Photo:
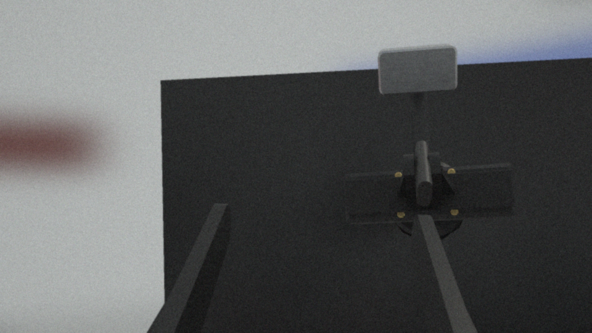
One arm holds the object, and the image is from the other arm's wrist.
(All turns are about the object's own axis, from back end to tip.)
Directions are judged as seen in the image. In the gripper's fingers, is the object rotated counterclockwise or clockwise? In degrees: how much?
10 deg clockwise
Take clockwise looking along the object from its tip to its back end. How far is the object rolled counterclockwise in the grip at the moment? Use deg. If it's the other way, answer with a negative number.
-10
